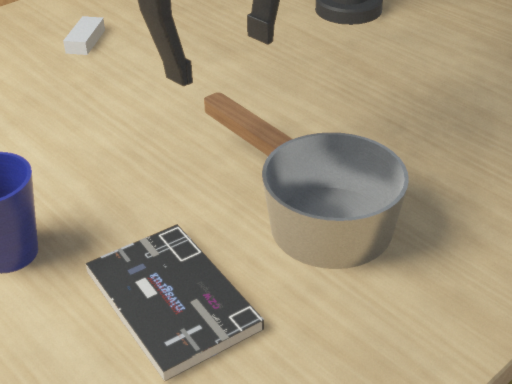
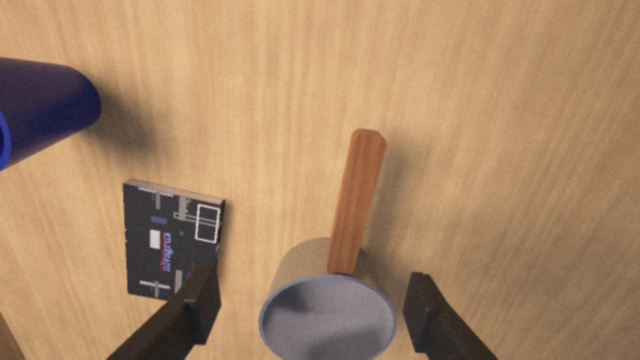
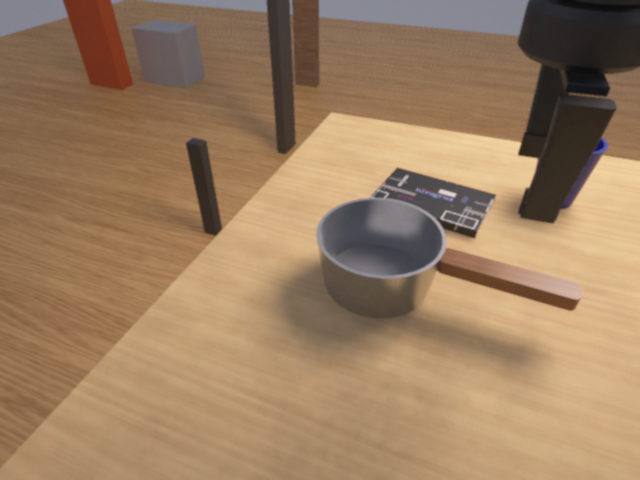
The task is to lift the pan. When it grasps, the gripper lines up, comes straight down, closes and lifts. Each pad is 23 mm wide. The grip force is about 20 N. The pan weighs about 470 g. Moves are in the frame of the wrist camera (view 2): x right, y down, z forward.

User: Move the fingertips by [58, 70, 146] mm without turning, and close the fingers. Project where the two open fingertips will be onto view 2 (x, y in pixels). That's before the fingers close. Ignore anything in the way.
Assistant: [330, 298] and [418, 301]

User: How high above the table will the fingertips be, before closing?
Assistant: 26 mm

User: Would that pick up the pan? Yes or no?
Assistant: Yes

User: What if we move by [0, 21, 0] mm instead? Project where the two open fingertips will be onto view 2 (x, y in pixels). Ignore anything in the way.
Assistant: [219, 329] and [406, 336]

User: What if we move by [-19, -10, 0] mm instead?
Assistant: [180, 263] and [367, 271]

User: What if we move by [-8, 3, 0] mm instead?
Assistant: [201, 290] and [388, 297]
